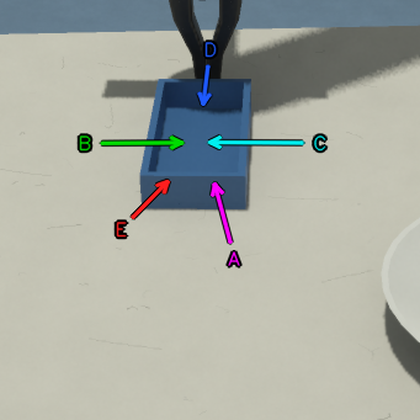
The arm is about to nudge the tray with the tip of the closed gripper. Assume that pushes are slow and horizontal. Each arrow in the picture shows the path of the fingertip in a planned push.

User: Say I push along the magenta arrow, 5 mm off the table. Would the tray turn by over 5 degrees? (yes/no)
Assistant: no

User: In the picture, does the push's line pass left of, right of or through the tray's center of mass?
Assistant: Through it

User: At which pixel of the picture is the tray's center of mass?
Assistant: [199, 145]

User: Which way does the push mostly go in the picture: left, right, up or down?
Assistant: up

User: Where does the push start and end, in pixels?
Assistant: From [230, 242] to [214, 184]
